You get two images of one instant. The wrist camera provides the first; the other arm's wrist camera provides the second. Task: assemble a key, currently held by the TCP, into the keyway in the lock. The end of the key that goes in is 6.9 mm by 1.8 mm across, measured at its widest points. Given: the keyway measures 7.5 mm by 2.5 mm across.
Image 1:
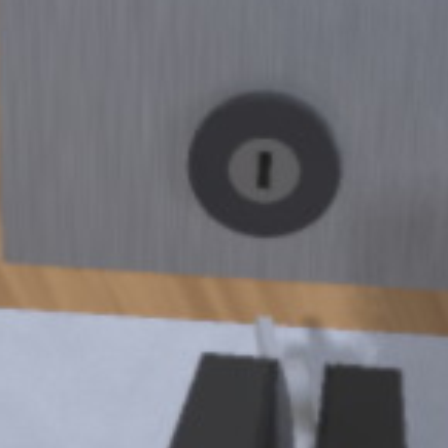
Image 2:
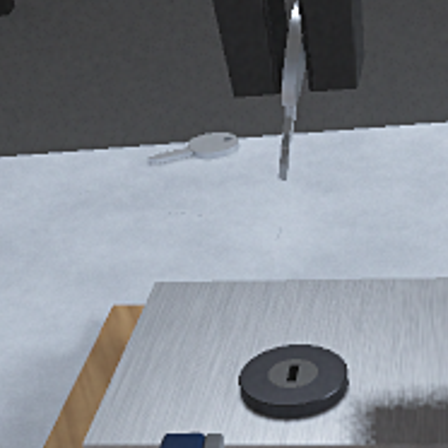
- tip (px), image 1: [260, 325]
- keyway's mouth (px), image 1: [264, 170]
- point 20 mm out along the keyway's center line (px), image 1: [257, 221]
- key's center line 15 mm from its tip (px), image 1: [275, 383]
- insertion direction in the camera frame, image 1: [0.04, -0.36, 0.93]
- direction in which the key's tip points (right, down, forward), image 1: [-0.17, -0.36, 0.92]
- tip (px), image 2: [282, 178]
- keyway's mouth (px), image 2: [293, 373]
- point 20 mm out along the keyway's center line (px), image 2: [285, 306]
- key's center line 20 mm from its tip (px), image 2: [291, 95]
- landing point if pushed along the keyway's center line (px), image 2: [303, 372]
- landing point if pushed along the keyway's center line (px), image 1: [279, 168]
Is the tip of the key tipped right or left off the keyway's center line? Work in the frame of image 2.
left
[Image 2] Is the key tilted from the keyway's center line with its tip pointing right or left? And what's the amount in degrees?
11° left
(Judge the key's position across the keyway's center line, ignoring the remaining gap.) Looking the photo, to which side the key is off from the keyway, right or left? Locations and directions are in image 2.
Right
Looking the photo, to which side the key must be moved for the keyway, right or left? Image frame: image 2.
Left
